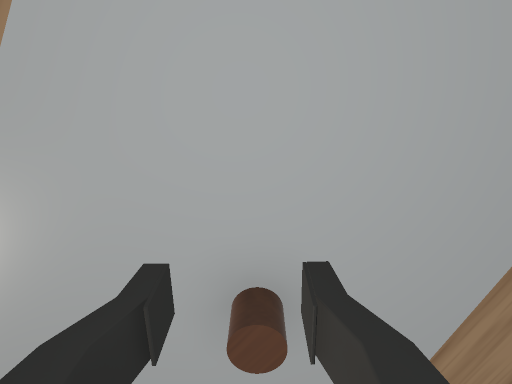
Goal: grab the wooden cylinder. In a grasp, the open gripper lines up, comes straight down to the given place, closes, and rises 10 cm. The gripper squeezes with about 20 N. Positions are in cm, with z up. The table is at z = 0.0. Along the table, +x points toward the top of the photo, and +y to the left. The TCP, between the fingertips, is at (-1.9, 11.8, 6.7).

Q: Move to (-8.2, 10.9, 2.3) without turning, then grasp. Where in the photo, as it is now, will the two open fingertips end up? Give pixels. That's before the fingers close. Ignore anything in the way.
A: (213, 335) and (302, 334)

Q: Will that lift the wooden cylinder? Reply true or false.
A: true

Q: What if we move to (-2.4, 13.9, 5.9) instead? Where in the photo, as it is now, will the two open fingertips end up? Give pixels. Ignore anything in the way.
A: (127, 286) and (248, 285)

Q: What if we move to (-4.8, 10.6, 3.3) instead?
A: (214, 298) and (313, 297)
